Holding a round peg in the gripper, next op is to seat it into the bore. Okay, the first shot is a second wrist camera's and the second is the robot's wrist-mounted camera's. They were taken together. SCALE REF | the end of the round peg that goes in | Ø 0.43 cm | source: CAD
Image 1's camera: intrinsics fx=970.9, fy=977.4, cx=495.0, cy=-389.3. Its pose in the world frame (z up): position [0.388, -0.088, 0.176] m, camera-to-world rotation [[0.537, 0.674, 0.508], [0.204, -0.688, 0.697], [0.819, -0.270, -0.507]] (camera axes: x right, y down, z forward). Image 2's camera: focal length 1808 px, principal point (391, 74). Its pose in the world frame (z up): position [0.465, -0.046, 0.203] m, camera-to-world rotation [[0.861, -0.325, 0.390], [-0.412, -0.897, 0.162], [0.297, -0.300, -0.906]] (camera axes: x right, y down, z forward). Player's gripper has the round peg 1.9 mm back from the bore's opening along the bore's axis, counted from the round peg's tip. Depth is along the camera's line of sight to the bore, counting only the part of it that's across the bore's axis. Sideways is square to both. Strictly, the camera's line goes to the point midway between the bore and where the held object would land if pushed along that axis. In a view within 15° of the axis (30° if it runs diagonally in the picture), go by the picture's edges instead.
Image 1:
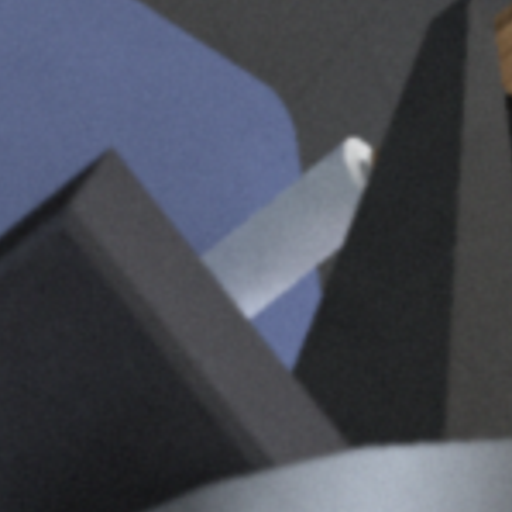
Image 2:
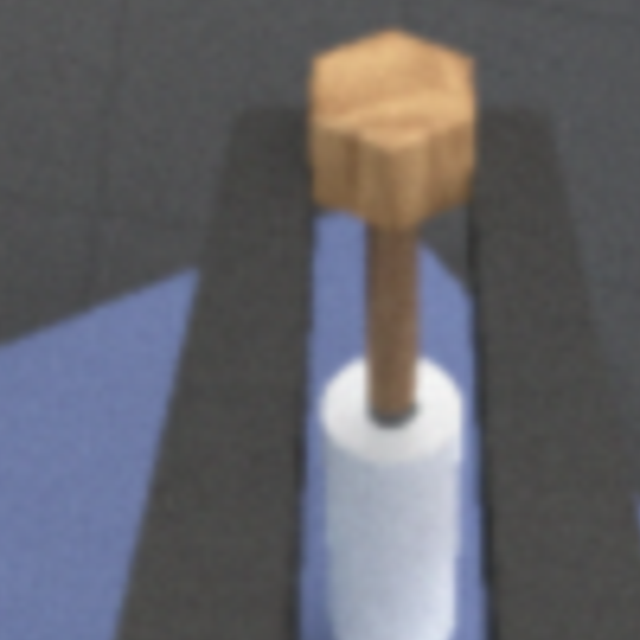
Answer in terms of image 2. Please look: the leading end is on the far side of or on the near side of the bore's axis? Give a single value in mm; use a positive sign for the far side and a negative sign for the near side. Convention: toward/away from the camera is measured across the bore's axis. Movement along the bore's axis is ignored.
-0.1
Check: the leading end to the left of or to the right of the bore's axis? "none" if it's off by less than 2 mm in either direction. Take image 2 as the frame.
none
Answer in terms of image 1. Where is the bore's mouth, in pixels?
(368, 172)
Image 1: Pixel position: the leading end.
(377, 165)
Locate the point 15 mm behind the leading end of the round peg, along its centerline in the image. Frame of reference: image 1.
(452, 106)
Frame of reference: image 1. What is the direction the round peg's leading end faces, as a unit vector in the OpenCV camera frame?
[-0.78, 0.62, 0.00]
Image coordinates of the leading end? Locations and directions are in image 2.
(391, 393)
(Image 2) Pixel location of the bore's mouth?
(391, 407)
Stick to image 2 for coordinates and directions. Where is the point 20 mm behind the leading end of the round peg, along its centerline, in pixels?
(391, 220)
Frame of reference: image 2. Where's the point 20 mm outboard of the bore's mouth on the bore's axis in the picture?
(391, 237)
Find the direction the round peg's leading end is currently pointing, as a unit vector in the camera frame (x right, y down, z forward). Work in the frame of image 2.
[0.00, 0.77, 0.64]
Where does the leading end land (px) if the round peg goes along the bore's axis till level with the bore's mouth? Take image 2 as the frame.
(391, 409)
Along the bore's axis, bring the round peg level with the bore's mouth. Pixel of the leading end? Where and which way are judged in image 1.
(368, 173)
